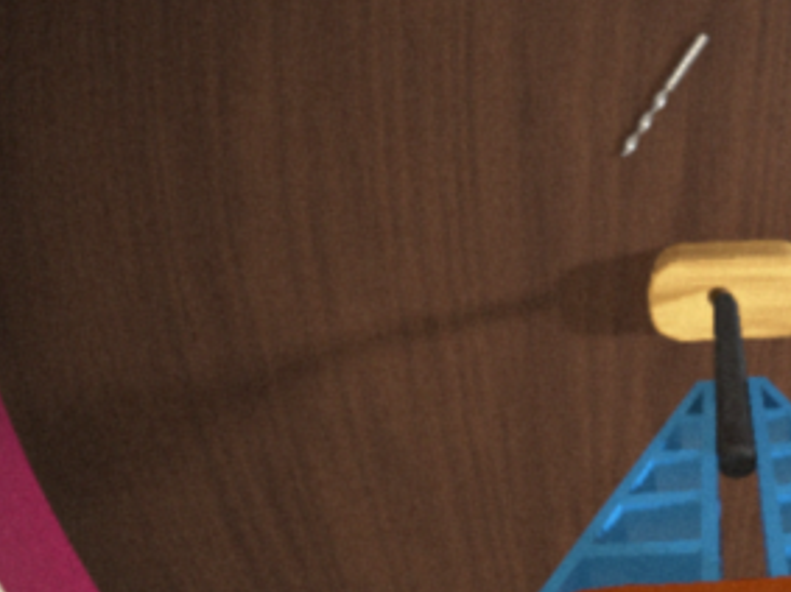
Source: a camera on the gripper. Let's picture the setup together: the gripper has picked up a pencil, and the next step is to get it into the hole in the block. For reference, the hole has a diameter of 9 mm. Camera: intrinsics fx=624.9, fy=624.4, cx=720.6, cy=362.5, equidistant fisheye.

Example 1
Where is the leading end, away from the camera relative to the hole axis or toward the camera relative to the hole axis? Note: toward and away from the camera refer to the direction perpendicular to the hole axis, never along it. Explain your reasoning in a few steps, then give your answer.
Leading end at (724, 287), hole at (718, 298)
Gap along the axis ≈ 2.3 mm
Pushed straight in, it lands at (724, 285)
Its miss has a component of 13.1 px toward the camera
Scale that way ≈ 2.59 px/mm
Offset = 13.1 / 2.59 = 5.1 mm
So: Toward

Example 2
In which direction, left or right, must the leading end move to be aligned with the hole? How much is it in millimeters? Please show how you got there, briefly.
Leading end at (724, 287), hole at (718, 298)
Gap along the axis ≈ 2.3 mm
Pushed straight in, it lands at (724, 285)
Its miss has a component of 6.6 px right
Scale that way ≈ 2.77 px/mm
Offset = 6.6 / 2.77 = 2.4 mm
So: Left, 2.4 mm

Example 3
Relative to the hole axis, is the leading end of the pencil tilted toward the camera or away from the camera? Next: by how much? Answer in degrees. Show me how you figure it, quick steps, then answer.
If it were straight, the pencil would be seen about 20° from end-on
It's seen about 20° from end-on
Its rear end leans 20 - 20 = 0°
So: 0 degrees

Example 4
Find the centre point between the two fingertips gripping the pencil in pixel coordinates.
(731, 391)

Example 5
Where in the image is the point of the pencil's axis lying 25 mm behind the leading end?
(726, 313)

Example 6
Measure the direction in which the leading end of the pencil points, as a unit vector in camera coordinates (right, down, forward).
[-0.02, -0.45, 0.89]

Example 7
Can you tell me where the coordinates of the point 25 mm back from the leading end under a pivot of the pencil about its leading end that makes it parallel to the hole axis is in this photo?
(726, 313)
